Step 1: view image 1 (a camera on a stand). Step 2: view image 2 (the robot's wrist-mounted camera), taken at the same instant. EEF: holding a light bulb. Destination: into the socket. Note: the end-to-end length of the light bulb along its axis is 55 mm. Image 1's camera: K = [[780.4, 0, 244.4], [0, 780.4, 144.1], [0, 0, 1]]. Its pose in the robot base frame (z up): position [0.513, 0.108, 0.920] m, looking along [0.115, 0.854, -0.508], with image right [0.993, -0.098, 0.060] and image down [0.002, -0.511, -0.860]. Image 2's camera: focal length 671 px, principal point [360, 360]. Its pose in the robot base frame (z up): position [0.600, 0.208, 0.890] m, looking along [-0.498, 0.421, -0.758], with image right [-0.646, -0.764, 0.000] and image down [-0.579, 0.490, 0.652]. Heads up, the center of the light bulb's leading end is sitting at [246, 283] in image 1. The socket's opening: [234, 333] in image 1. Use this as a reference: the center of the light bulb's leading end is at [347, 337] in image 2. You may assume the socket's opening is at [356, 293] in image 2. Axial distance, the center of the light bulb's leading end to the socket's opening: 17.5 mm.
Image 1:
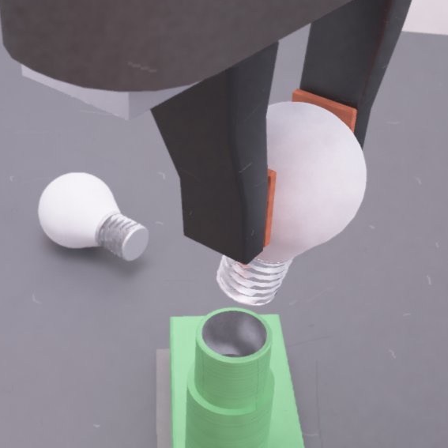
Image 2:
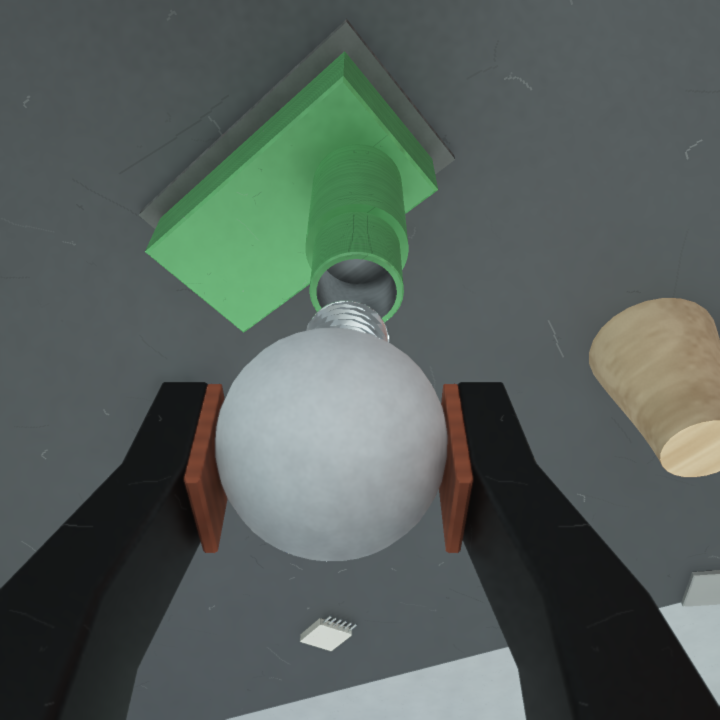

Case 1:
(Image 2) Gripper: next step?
Tilt the light bulb's back end 3° right and 14° to the far side, pivoting on its leading end. Shift the light bulb 2 mm right and 1 mm to the far side. Then push it straight in.
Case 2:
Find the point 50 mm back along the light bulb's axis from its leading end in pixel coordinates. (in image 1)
[308, 134]
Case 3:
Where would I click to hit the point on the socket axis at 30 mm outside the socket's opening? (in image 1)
[240, 246]
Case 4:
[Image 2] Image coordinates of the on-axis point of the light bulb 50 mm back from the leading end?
[324, 493]
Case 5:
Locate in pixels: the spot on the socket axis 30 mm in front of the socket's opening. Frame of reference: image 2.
[356, 385]
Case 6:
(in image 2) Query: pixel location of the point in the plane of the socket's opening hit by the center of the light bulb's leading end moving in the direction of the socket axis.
[348, 287]
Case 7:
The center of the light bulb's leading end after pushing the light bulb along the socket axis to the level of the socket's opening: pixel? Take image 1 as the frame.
[242, 332]
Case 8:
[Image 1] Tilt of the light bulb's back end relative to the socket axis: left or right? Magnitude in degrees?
Right, 13°
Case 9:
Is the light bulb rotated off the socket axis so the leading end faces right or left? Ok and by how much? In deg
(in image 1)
Left, 13°
